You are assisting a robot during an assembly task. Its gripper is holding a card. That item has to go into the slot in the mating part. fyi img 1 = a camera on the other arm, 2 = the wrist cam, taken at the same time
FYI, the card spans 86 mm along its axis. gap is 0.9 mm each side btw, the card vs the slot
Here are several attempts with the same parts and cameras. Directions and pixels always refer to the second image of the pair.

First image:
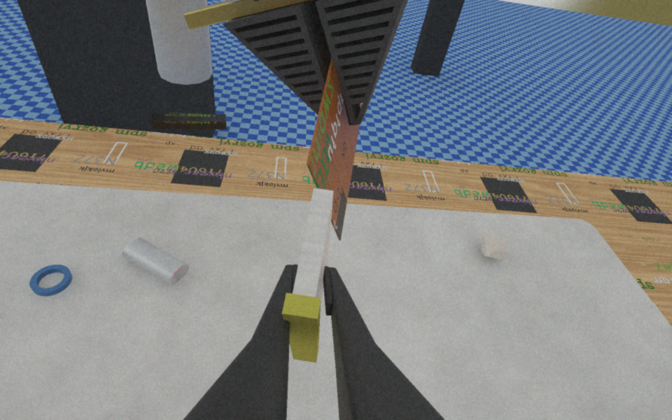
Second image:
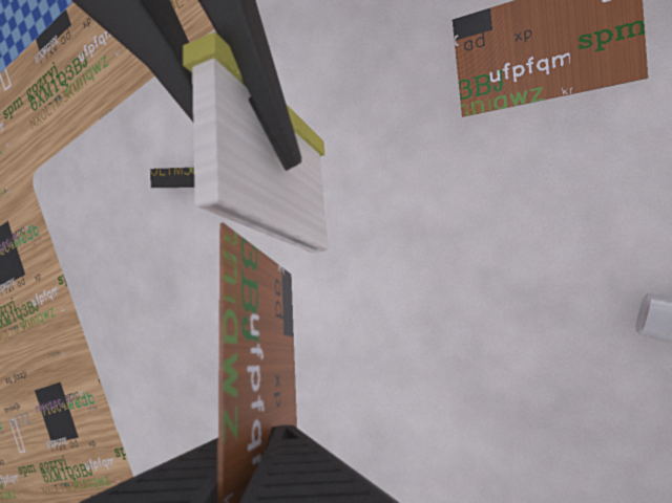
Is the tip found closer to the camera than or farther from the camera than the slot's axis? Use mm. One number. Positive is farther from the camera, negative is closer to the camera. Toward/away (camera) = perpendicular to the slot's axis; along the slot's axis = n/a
-5.5

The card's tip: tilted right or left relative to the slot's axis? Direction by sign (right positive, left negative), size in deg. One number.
2

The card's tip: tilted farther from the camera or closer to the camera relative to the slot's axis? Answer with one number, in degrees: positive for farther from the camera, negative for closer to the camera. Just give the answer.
1

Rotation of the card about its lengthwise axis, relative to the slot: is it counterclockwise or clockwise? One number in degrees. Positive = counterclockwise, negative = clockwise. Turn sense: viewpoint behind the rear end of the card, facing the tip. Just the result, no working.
-14

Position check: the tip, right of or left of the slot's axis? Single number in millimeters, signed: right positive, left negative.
-3.6

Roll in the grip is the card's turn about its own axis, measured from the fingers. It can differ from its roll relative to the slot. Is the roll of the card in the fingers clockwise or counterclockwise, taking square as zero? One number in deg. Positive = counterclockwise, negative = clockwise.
6
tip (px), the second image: (263, 253)

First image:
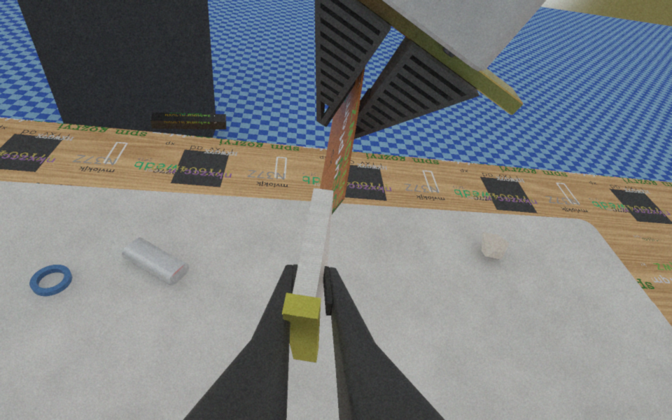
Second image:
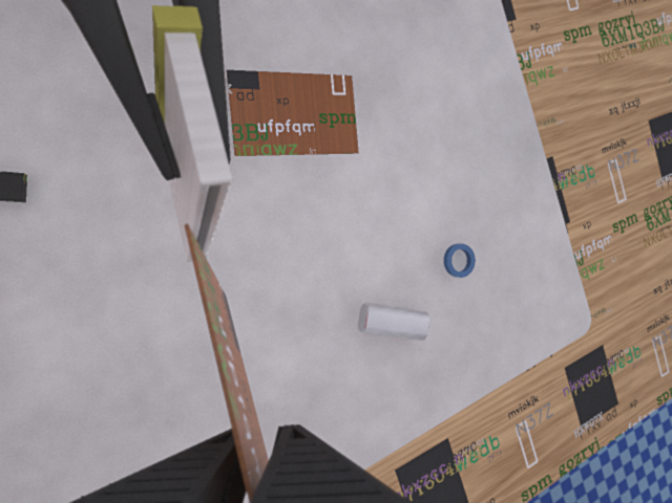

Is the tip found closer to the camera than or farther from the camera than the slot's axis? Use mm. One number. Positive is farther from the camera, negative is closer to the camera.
6.6

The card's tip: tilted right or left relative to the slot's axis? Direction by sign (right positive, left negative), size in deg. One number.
-1

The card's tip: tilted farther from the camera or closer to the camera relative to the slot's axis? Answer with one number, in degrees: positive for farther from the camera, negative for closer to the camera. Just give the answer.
10

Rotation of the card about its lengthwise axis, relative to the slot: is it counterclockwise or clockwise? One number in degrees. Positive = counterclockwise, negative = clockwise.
14

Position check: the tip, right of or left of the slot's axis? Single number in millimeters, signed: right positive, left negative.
-0.9

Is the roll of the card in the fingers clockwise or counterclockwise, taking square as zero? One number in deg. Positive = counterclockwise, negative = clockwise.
-8
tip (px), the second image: (209, 267)

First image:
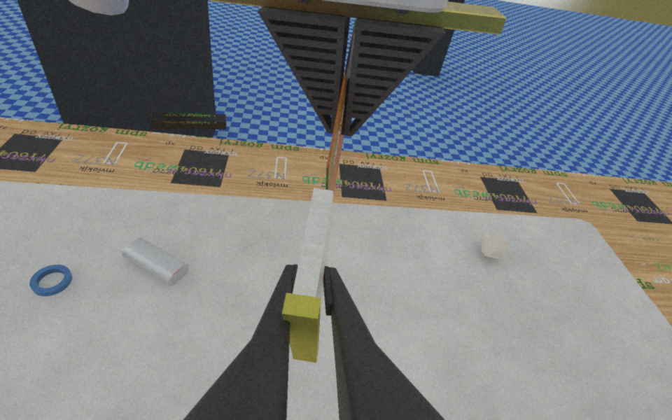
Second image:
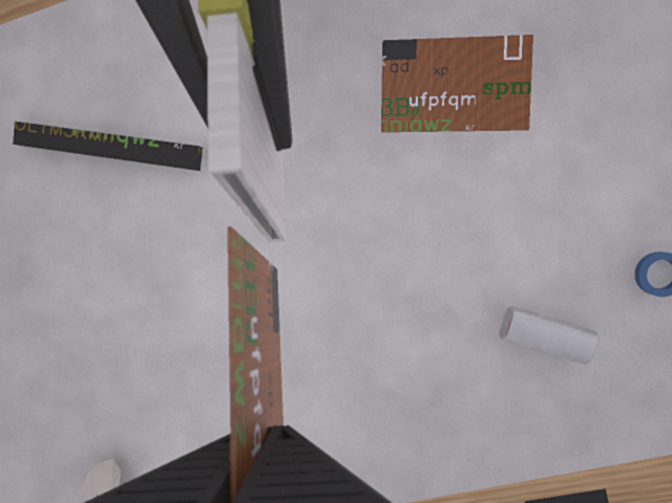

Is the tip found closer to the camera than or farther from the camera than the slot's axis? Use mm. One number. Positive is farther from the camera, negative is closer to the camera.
-0.4

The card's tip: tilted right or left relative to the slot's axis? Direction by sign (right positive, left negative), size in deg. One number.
0

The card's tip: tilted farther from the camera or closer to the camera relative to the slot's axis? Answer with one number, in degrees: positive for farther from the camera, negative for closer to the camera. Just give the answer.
-1

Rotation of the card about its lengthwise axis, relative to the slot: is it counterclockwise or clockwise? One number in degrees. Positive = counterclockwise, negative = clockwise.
0

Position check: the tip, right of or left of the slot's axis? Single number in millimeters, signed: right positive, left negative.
-0.1

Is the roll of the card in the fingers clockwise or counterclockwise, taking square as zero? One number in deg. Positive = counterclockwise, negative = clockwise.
0
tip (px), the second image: (258, 252)
